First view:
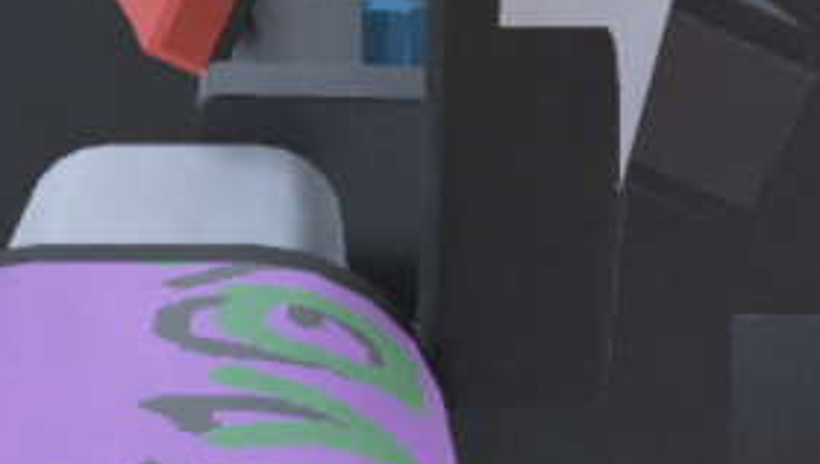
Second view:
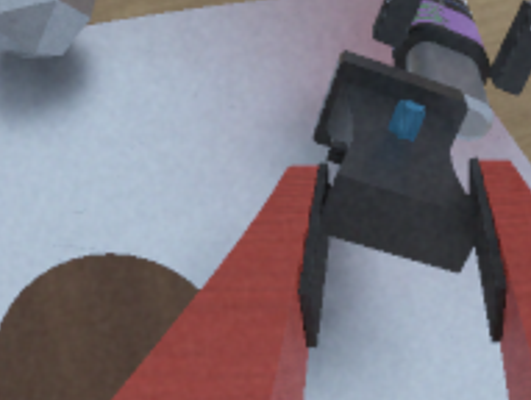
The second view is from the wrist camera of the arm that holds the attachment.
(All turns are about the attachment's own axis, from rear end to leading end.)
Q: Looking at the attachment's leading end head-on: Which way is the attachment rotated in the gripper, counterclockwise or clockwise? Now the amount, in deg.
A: 22.7 deg counterclockwise

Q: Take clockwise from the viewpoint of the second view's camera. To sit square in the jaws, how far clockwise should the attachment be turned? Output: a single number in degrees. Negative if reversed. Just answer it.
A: -22.7

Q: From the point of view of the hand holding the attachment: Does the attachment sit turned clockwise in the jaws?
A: yes
